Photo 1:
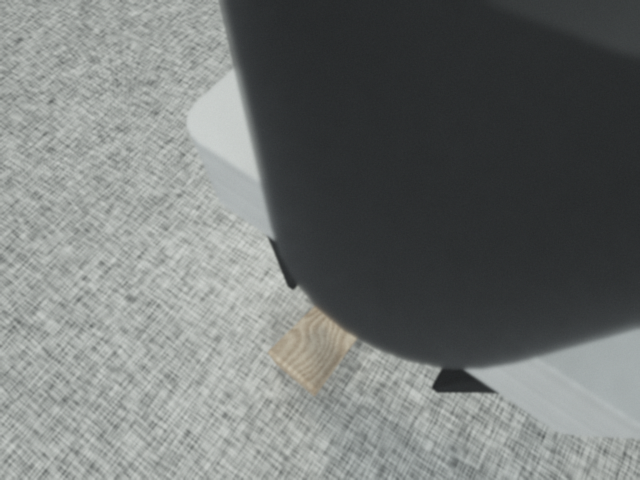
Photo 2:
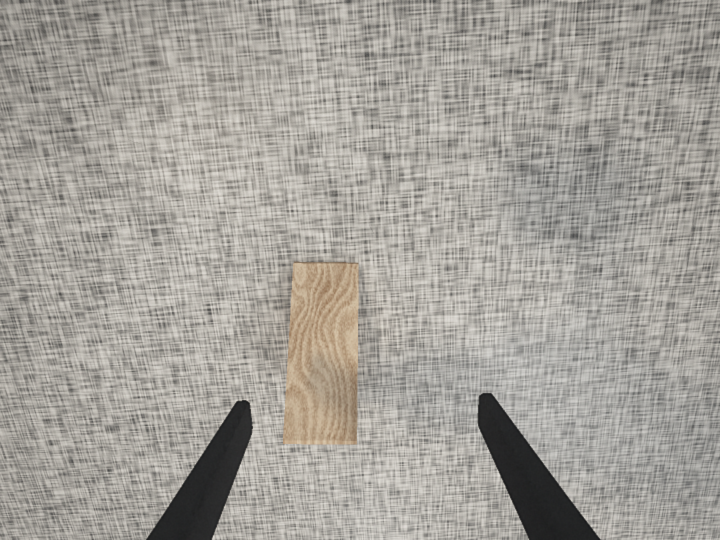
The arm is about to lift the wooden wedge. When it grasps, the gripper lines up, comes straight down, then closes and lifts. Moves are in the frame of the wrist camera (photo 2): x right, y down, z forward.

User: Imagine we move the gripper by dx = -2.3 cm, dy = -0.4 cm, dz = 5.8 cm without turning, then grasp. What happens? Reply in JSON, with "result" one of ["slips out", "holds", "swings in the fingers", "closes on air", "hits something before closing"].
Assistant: {"result": "holds"}

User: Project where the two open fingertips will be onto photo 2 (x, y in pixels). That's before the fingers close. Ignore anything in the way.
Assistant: [236, 365] and [397, 360]
